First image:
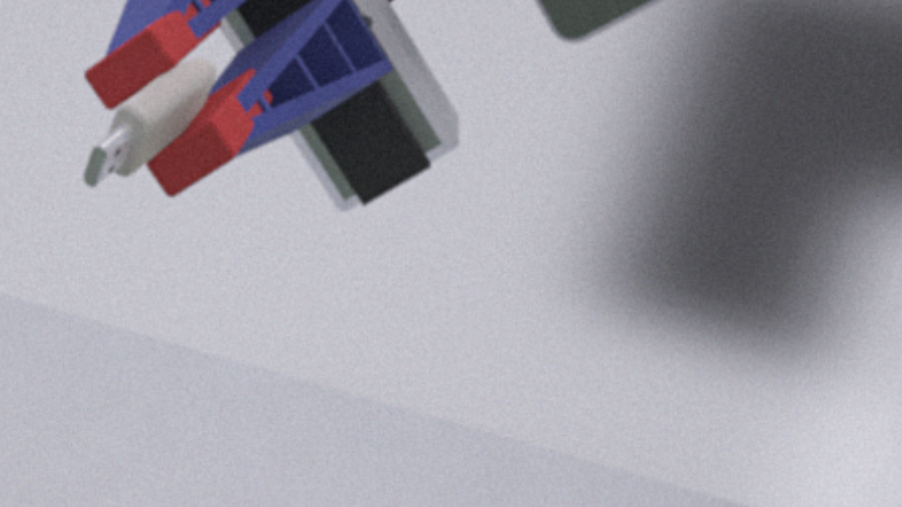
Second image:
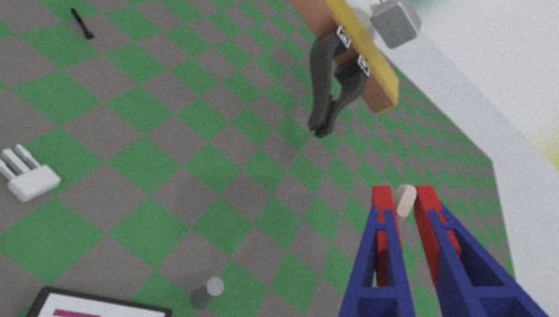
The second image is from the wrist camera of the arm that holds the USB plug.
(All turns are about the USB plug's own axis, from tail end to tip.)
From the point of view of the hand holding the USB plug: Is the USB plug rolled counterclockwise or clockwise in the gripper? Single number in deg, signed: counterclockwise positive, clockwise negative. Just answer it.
-26
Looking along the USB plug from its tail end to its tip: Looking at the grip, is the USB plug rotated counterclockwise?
no
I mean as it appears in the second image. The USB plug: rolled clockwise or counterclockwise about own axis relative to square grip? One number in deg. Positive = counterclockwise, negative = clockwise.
-26
